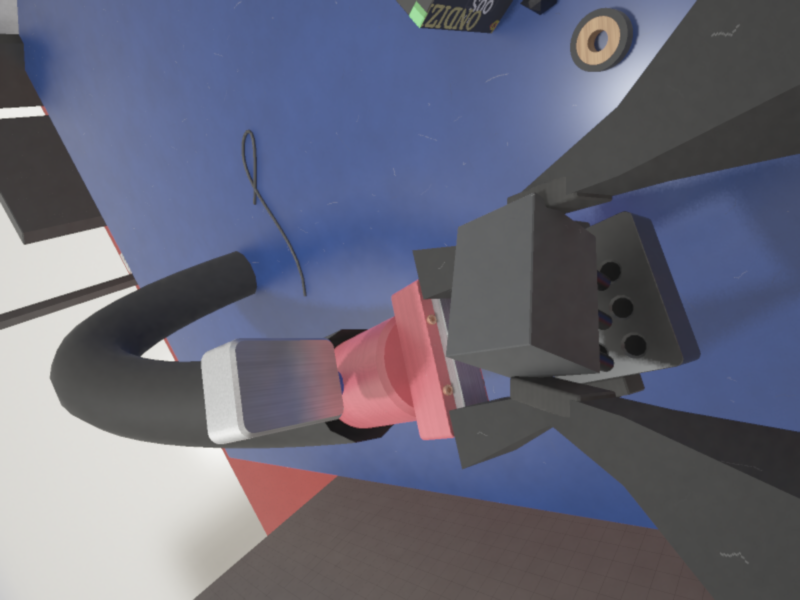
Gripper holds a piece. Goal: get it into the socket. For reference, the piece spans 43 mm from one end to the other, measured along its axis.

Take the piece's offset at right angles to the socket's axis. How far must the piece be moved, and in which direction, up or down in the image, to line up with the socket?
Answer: 3.3 mm up
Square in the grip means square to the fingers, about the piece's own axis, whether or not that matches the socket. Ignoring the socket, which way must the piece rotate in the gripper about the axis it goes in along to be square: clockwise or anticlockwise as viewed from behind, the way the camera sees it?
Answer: clockwise
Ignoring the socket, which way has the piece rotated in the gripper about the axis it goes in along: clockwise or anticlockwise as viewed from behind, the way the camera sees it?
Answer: anticlockwise
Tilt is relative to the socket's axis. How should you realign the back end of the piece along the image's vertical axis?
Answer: Tilt it down
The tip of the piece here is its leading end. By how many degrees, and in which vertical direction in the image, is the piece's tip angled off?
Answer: 18.8° down
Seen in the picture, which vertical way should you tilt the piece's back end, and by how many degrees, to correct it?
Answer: Down, 18.8°
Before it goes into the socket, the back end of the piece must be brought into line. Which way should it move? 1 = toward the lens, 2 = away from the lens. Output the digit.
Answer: 1
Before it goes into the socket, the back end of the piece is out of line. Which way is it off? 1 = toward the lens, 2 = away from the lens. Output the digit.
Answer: 2
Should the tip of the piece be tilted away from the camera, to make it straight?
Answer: Yes
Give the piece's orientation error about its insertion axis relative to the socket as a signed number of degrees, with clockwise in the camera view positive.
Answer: 6.8°
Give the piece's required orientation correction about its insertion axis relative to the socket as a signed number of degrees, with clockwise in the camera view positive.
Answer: -6.8°
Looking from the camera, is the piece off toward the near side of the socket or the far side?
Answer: Near side
